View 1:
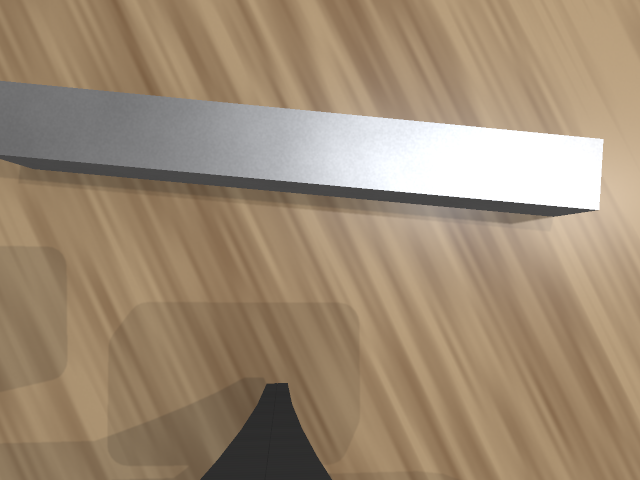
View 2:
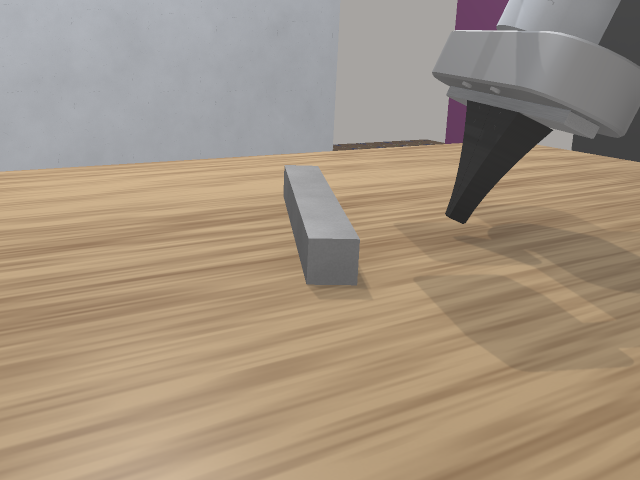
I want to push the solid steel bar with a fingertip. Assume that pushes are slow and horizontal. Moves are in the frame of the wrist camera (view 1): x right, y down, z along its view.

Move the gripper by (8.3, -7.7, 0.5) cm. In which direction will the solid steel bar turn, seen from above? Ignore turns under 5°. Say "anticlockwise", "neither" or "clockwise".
anticlockwise

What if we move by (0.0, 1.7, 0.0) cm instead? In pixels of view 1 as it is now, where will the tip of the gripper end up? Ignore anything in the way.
(278, 452)

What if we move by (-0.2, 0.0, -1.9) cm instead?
(259, 428)

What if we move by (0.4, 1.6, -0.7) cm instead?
(290, 461)
